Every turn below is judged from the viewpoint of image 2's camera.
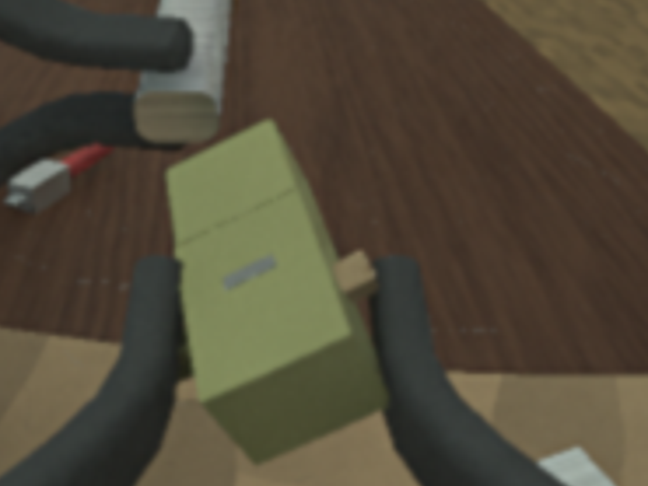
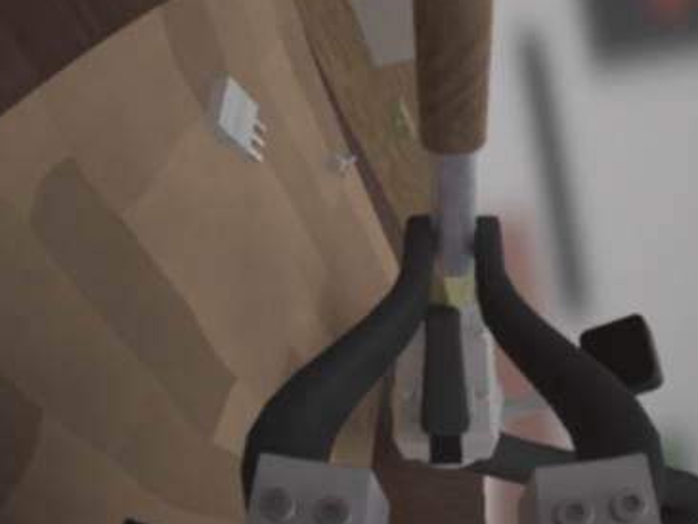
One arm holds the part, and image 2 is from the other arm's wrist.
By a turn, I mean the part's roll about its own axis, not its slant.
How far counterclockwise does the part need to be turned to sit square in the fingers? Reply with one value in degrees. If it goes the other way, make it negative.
25
